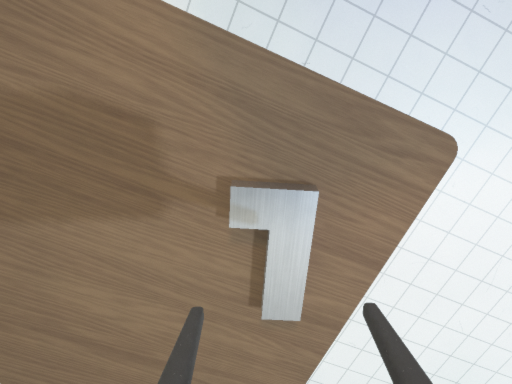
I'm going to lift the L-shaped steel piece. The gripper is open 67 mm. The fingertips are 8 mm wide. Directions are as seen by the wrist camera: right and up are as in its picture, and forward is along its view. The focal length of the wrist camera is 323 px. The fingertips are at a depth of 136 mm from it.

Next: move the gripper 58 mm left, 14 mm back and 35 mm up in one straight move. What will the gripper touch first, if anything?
Nothing

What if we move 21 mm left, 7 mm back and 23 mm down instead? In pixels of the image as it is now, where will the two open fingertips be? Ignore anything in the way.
(147, 377) and (315, 373)

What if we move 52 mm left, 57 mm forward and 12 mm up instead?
(132, 256) and (244, 254)

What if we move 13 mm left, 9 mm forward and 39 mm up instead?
(178, 218) and (327, 214)

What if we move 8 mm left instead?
(183, 312) and (342, 308)

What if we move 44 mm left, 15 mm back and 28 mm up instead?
(79, 253) and (258, 249)

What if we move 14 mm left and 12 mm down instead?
(169, 341) and (328, 338)
